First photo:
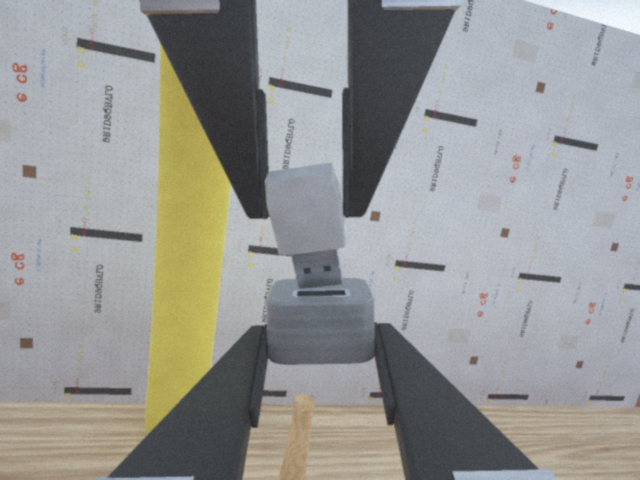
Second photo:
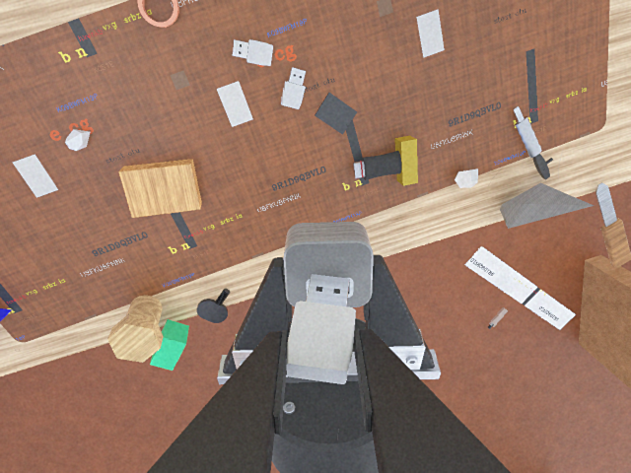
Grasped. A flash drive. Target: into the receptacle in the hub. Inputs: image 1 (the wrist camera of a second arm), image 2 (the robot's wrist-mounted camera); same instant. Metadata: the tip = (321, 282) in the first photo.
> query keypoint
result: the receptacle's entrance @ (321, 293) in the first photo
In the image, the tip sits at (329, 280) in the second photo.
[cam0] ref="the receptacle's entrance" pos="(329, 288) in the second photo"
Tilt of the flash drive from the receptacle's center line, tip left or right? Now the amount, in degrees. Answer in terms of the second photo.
10 degrees right
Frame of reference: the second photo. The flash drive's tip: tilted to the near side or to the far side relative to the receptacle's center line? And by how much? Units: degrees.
19 degrees to the near side
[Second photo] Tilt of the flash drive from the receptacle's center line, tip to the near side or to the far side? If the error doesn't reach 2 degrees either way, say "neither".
near side
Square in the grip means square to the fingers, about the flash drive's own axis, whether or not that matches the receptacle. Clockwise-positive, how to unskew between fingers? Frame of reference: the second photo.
-3°
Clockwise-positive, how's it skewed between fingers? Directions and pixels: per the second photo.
+3°
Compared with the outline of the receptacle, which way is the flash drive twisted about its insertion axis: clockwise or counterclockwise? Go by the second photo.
It's twisted clockwise.
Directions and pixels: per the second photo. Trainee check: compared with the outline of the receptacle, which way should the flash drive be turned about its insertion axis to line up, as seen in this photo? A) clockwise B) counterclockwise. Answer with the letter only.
B
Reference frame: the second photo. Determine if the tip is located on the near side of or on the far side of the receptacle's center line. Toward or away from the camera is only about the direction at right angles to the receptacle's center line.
near side
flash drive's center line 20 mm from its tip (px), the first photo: (307, 216)
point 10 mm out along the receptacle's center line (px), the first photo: (320, 255)
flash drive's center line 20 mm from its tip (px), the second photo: (321, 335)
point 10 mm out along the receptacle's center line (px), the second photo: (331, 305)
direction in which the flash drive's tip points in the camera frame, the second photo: [0.13, -0.70, 0.70]
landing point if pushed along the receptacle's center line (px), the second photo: (329, 277)
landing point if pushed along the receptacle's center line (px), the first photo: (321, 289)
